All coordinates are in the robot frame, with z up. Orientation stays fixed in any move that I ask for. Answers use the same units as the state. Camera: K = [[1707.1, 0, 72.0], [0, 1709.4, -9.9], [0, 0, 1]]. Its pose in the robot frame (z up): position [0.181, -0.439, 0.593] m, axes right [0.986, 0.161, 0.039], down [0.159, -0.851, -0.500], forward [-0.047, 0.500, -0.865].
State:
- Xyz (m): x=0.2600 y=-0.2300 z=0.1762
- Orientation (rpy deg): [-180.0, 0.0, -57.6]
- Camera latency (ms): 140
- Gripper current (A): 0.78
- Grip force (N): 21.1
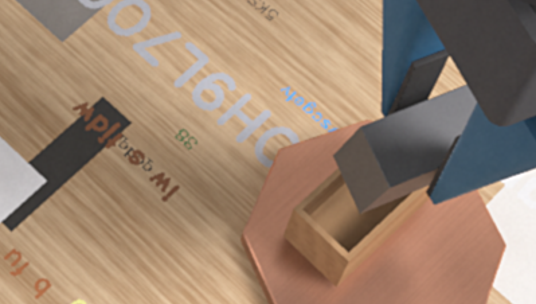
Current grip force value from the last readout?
21.1 N

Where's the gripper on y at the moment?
-0.2300

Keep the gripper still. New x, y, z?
x=0.2600 y=-0.2300 z=0.1762
